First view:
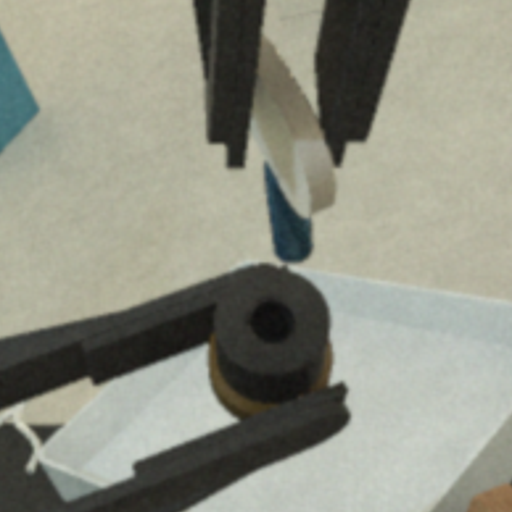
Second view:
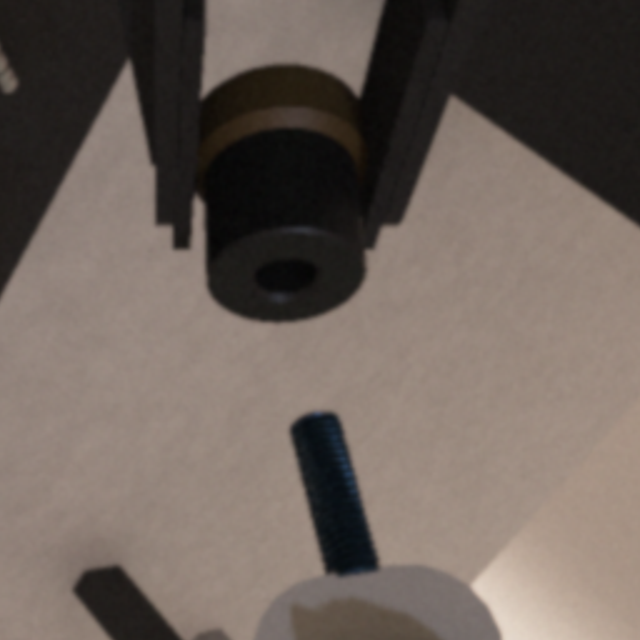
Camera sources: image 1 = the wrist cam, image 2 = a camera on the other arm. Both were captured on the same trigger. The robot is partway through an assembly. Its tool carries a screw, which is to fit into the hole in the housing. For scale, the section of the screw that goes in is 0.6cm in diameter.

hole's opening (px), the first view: (272, 319)
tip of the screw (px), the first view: (293, 248)
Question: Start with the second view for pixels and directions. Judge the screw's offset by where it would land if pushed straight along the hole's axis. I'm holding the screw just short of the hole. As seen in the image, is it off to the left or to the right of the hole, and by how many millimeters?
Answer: To the right, 2 mm
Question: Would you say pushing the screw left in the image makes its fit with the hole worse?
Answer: No
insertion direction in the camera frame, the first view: [0.07, 0.33, 0.94]
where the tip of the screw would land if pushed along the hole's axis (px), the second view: (305, 301)
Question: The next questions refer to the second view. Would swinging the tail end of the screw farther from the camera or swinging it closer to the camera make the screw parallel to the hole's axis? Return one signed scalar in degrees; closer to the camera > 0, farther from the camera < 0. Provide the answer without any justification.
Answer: -1
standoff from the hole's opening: 16 mm
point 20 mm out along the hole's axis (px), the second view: (296, 435)
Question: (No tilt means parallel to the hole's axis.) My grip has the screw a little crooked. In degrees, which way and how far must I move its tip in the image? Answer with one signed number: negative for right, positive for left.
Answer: -9°
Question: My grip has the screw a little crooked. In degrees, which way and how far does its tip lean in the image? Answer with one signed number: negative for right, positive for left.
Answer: 9°
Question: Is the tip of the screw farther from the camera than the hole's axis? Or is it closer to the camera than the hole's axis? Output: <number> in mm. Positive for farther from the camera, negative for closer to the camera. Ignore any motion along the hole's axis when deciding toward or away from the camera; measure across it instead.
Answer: 4
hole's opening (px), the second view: (286, 280)
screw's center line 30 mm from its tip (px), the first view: (279, 109)
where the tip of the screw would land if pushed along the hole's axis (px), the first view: (289, 295)
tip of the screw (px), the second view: (314, 423)
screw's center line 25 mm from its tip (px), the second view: (369, 634)
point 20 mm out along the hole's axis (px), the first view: (275, 262)
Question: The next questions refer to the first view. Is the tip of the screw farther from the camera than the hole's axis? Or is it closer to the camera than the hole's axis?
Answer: farther
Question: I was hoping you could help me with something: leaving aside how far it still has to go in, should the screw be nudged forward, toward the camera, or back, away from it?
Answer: forward
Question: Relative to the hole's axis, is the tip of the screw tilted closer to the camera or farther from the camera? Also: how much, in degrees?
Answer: closer, 7°
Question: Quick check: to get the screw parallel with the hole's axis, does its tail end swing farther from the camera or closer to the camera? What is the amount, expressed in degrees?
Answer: closer, 7°
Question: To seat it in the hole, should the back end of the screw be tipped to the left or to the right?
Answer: right
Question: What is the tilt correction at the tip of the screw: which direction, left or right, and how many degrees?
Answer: Left, 6°
